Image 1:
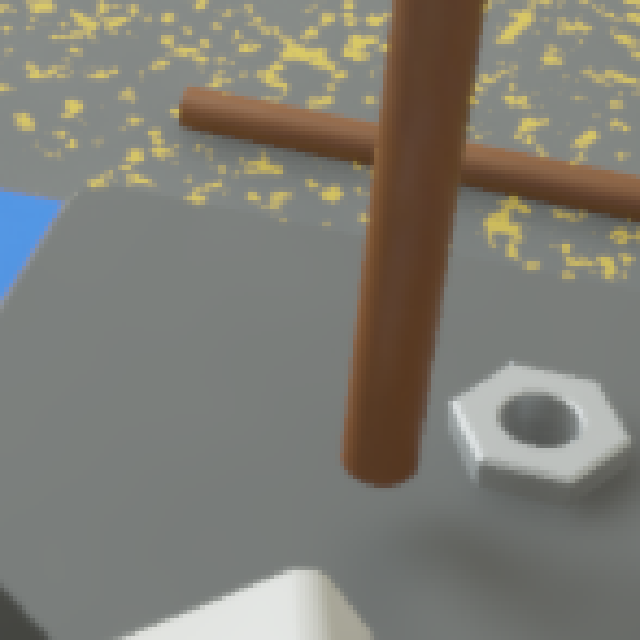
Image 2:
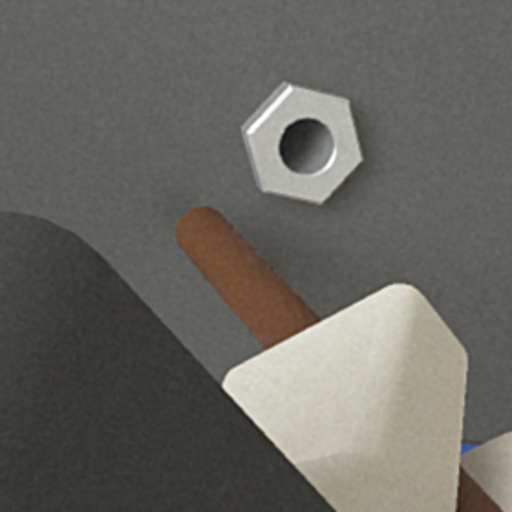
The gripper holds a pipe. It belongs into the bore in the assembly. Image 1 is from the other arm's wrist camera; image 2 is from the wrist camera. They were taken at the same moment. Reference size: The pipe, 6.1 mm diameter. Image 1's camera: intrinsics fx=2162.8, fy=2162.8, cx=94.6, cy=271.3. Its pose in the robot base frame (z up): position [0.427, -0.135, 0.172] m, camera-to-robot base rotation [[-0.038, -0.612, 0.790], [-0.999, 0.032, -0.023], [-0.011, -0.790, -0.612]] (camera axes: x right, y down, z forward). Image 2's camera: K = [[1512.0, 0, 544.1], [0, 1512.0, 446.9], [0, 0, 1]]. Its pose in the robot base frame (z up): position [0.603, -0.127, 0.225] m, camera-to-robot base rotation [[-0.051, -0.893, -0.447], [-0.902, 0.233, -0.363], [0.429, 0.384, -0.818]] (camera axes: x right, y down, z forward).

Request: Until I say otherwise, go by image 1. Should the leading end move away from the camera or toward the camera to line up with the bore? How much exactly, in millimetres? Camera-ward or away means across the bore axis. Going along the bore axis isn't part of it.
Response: away, 10.3 mm
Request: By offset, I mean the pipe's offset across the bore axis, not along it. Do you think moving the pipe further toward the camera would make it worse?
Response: Yes
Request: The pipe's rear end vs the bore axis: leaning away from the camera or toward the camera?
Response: toward
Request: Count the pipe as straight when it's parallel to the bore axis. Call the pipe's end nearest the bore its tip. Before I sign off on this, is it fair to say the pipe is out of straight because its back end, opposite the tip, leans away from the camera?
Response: No
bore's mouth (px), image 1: (540, 418)
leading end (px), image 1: (379, 459)
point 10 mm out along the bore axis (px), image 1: (555, 322)
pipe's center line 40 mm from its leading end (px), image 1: (436, 25)
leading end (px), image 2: (201, 232)
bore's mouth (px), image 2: (307, 147)
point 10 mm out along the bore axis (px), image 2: (334, 167)
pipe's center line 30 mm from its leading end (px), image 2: (283, 323)
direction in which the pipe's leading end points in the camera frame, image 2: [-0.45, -0.41, 0.79]
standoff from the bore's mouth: 2.6 mm
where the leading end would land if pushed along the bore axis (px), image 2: (196, 226)
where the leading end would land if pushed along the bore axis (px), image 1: (377, 483)
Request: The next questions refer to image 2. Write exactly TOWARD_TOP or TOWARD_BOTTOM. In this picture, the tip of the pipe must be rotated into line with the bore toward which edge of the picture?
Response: TOWARD_BOTTOM
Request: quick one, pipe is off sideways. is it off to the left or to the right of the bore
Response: to the left
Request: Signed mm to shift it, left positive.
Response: -13.9 mm
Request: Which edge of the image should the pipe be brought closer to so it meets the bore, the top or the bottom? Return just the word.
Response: top
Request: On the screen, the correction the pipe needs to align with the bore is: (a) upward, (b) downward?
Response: (a) upward
